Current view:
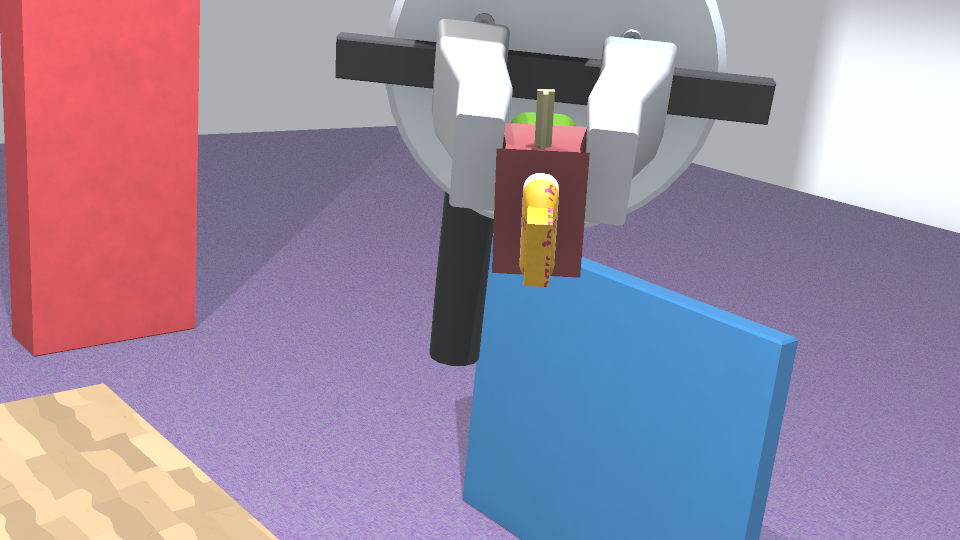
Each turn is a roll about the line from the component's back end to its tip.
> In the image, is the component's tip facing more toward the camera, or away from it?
toward
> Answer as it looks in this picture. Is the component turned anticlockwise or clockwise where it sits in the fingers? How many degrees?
3° anticlockwise
